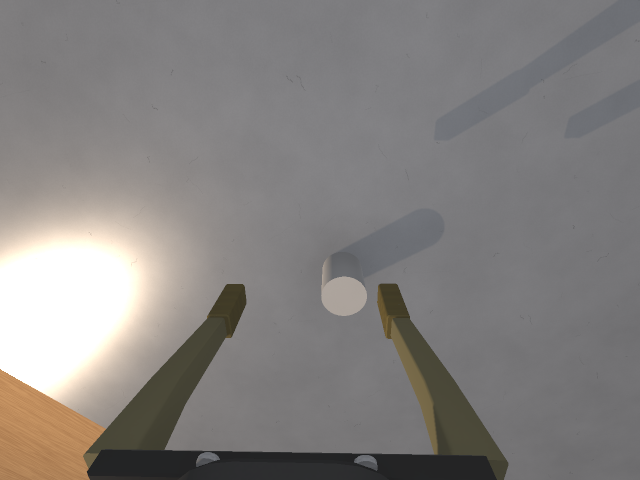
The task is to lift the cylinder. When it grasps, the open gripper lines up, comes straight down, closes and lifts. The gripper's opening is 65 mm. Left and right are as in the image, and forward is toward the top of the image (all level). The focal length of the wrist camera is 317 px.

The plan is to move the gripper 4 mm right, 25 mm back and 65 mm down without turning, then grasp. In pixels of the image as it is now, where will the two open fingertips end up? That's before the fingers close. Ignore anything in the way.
(277, 275) and (368, 275)

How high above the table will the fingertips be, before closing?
13 mm

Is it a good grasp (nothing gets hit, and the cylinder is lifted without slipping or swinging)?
Yes

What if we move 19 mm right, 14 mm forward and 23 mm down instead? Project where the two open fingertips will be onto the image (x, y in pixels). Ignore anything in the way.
(288, 249) and (408, 248)

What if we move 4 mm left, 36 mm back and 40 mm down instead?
(259, 308) and (358, 308)
